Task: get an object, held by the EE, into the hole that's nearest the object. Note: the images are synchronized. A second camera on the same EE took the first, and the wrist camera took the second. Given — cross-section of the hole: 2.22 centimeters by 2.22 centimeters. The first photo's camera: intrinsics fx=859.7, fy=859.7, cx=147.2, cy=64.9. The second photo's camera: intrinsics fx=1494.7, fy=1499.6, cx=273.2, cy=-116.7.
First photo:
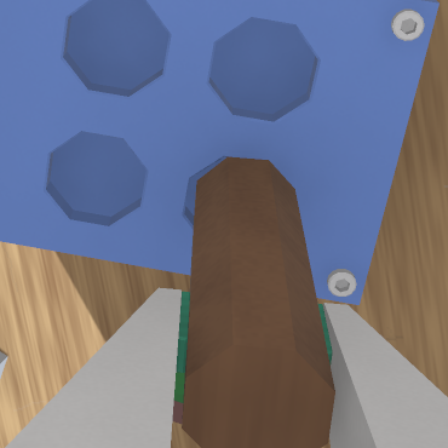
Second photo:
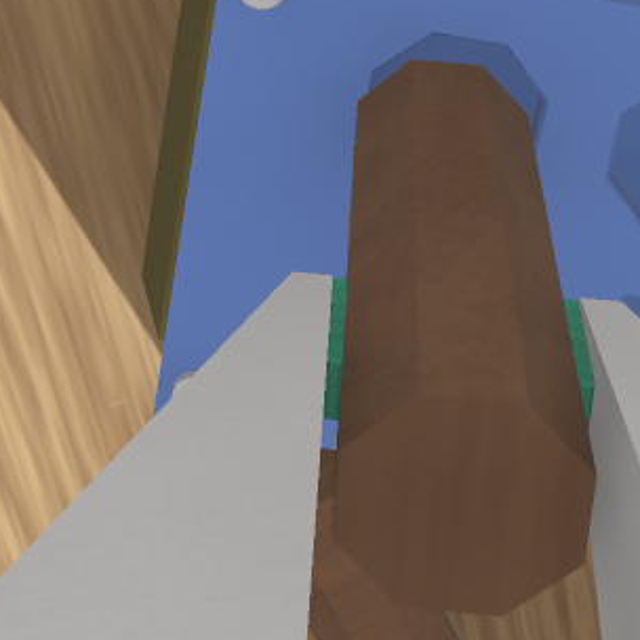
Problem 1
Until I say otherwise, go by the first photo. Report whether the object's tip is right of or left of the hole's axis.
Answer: right
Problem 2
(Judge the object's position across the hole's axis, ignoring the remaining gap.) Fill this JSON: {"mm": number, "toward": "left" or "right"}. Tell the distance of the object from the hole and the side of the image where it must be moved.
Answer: {"mm": 2, "toward": "left"}
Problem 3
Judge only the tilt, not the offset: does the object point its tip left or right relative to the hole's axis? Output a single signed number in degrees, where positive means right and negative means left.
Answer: 0
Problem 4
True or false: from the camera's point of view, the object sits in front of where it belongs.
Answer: True
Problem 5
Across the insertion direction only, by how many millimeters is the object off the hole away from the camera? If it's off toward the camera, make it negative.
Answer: -2 mm
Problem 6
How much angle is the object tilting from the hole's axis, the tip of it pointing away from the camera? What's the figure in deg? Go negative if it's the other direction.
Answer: 0
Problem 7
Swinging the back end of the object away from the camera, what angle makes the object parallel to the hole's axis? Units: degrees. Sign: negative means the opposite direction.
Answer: 0
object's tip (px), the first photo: [244, 203]
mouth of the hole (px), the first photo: [235, 205]
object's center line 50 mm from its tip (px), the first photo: [252, 335]
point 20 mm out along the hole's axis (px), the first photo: [237, 249]
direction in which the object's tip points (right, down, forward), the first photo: [0.08, -0.29, 0.95]
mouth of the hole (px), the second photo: [453, 119]
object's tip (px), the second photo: [439, 140]
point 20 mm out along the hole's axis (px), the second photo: [459, 194]
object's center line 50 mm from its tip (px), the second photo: [453, 374]
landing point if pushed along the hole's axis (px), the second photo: [439, 131]
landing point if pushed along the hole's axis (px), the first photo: [243, 198]
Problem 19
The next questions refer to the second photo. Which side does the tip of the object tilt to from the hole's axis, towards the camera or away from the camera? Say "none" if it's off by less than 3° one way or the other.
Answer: none
